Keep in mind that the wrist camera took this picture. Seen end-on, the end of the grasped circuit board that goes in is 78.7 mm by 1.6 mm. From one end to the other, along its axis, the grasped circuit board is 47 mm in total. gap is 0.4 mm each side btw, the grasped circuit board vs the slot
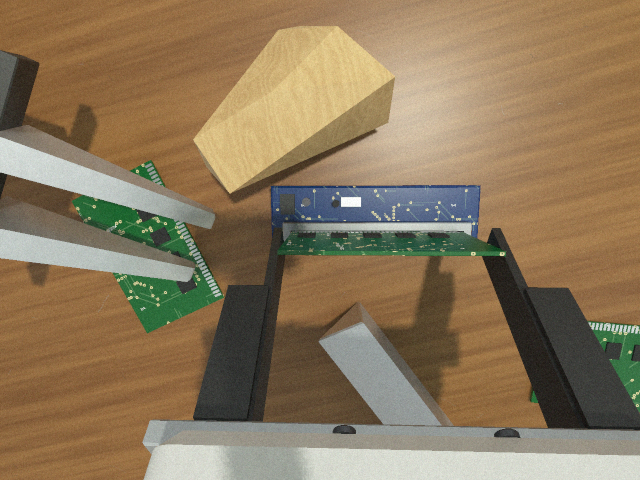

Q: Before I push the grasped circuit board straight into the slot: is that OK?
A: Yes. It's lined up and straight, so push it straight in.
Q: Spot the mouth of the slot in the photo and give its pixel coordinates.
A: (376, 233)
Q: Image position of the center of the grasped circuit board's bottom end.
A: (376, 233)
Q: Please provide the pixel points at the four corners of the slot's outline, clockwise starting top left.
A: (293, 230), (461, 231), (460, 236), (293, 236)
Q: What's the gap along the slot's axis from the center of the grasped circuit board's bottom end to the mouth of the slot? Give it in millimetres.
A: Can't tell exactly when looking along the axis: about 0 to 13 mm. A look from the side would settle it.
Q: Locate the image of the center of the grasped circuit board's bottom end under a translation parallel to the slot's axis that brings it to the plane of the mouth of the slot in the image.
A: (376, 233)
